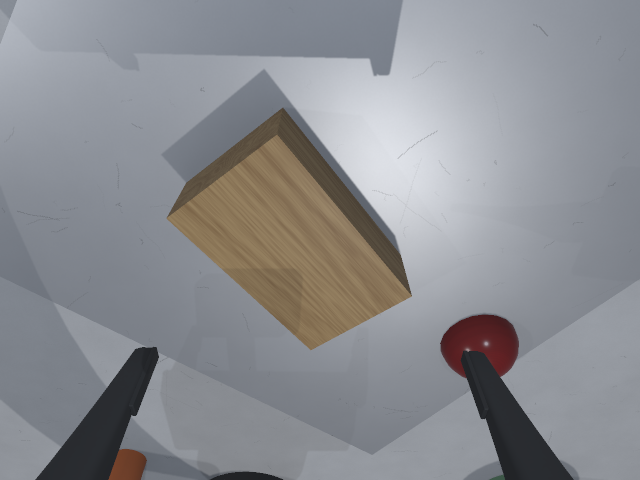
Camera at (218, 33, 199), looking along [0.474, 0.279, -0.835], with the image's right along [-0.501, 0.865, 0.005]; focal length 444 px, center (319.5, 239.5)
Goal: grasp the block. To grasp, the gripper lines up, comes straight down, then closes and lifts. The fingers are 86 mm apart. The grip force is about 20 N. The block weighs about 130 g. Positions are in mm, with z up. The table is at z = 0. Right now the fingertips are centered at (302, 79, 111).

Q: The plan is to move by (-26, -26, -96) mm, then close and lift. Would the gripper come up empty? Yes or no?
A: Yes

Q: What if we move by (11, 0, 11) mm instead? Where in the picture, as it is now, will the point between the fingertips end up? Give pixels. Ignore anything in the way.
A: (290, 408)

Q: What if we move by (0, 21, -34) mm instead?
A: (361, 300)
